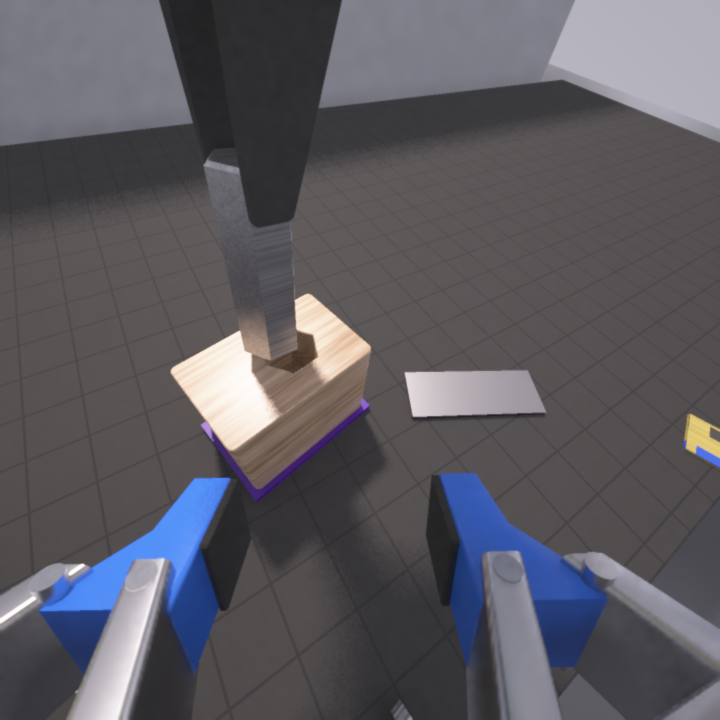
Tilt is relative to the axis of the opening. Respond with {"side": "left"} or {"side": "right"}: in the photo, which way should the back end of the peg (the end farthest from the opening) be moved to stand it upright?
{"side": "left"}

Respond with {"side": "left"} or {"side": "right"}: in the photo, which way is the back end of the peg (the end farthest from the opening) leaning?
{"side": "right"}

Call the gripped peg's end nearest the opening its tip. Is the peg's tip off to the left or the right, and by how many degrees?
The left, 3.3°

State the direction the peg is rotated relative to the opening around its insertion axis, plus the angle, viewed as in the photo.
clockwise, 5.5°

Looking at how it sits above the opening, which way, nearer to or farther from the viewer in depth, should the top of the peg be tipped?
Toward the viewer

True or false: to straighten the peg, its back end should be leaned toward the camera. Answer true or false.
true

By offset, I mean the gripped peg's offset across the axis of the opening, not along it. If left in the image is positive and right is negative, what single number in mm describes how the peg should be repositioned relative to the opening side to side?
-7.7 mm
